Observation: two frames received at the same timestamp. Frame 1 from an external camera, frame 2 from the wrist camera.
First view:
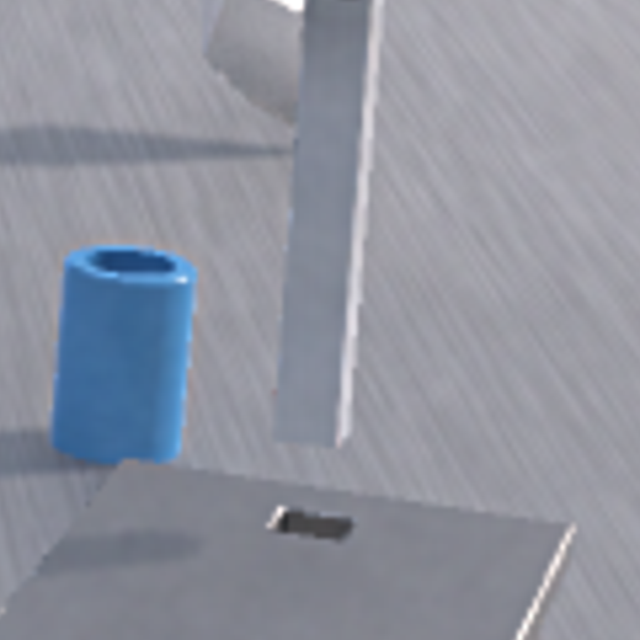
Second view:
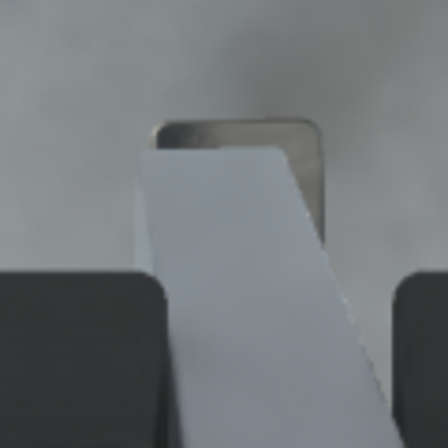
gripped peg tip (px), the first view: (310, 437)
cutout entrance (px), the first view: (312, 524)
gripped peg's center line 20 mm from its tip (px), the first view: (323, 271)
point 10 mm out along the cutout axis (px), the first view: (320, 445)
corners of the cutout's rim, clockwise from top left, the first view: (283, 508), (355, 518), (341, 540), (268, 529)
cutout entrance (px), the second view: (237, 204)
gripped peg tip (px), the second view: (209, 223)
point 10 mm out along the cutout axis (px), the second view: (235, 240)
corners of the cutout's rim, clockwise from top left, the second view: (154, 124), (318, 122), (320, 283), (156, 285)
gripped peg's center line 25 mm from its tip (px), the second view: (231, 305)
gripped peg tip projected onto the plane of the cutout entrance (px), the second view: (212, 183)
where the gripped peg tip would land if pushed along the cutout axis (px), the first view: (300, 526)

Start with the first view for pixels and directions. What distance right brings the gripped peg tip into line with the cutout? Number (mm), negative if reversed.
1.4

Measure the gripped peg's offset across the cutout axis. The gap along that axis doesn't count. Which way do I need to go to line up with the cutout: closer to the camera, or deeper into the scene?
Deeper into the scene.

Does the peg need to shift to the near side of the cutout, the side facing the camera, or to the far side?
far

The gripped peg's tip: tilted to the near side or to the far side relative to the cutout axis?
near side

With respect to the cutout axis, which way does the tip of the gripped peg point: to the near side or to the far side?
near side

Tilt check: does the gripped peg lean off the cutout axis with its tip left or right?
right

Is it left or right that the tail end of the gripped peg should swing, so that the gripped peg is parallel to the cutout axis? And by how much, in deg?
2° right
